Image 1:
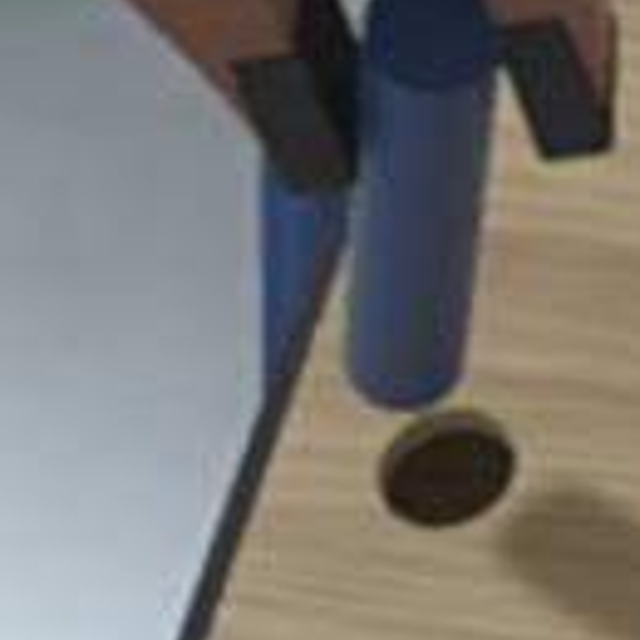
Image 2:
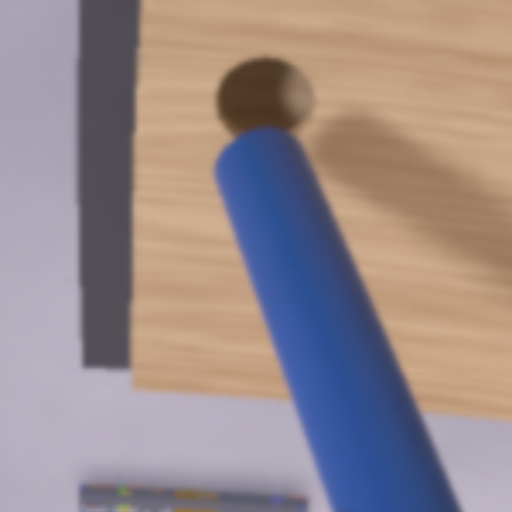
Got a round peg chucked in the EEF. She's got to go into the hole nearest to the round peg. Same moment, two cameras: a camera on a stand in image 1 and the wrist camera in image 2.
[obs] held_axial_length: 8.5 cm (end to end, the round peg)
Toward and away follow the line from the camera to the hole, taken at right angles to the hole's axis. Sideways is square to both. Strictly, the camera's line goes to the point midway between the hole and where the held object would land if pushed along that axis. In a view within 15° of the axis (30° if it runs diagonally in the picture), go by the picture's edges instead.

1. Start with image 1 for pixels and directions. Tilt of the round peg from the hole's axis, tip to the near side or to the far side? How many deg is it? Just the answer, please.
Far side, 20°
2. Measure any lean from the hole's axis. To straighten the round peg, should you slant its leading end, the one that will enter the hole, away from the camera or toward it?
toward
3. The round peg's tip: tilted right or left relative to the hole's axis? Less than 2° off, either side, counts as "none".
Left
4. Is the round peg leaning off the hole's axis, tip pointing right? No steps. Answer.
No
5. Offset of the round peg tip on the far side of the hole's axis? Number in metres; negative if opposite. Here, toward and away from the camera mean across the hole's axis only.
-0.0003
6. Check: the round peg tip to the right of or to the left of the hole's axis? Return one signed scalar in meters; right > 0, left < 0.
0.0000
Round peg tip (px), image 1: [404, 355]
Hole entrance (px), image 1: [446, 468]
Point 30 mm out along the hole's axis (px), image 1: [382, 297]
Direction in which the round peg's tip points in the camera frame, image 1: [-0.15, 0.40, 0.90]
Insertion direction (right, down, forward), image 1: [0.11, 0.63, 0.77]
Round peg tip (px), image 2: [260, 165]
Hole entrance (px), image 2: [265, 102]
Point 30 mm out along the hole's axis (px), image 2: [255, 198]
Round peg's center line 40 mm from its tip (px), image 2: [355, 407]
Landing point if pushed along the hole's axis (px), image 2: [266, 104]
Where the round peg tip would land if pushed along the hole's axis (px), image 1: [447, 470]
